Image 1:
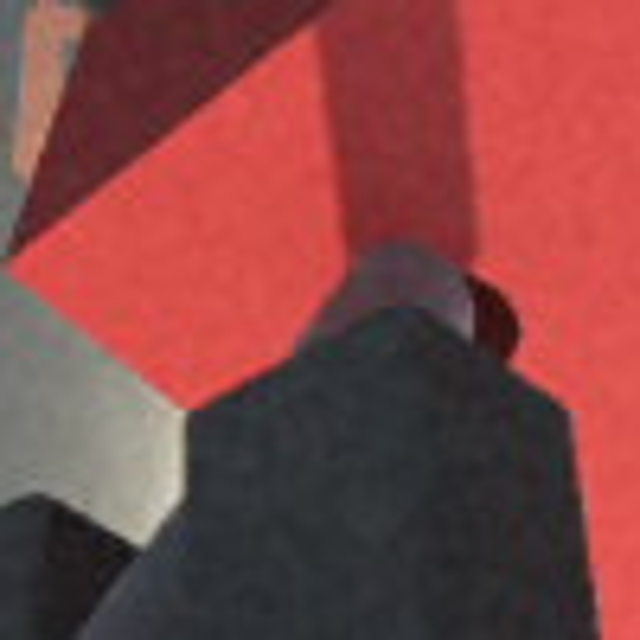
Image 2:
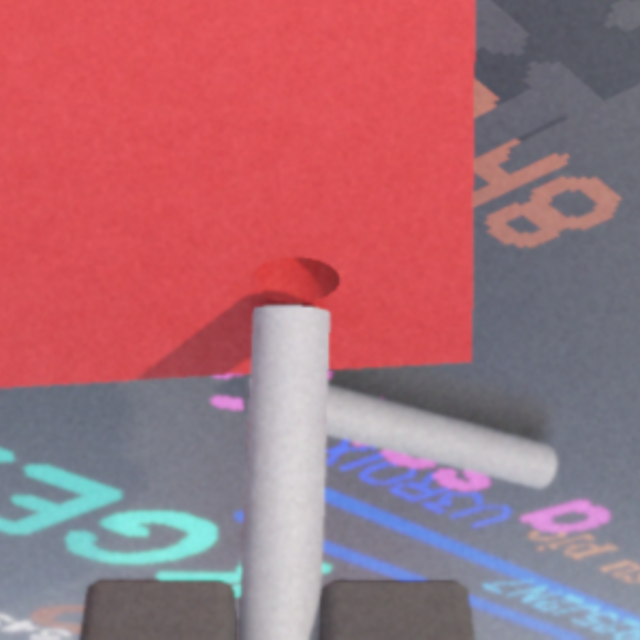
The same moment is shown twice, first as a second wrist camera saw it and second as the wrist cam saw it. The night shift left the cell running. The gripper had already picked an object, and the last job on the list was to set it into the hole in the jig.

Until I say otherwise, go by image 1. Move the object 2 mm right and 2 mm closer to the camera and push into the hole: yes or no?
No. That move goes the wrong way. Swing the object's tail end 13 deg right and 17 deg farther from the camera, pivoting on its tip. Move the object 2 mm right and 2 mm farther from the camera. Then slide it straight in.
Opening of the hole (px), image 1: (443, 325)
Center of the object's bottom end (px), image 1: (407, 304)
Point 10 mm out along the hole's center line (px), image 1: (422, 504)
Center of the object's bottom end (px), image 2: (291, 311)
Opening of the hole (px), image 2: (295, 280)
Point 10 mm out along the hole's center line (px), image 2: (296, 401)
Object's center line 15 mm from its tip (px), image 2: (283, 513)
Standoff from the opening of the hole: 1 mm
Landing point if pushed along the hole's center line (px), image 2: (291, 298)
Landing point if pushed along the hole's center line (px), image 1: (410, 284)
